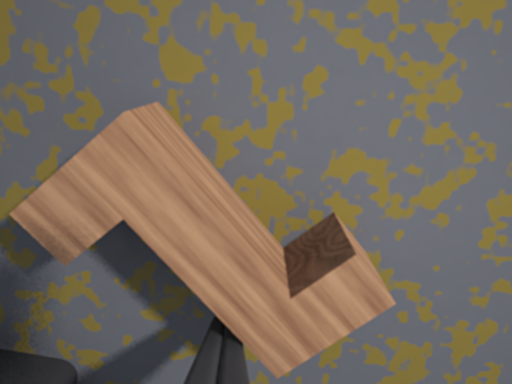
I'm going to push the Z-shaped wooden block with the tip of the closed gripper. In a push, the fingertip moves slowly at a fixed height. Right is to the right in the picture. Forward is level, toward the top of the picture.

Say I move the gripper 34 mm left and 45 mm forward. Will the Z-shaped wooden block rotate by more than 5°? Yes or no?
Yes

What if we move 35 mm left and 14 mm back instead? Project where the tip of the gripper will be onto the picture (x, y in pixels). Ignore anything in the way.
(113, 358)

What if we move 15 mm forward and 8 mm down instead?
(227, 259)
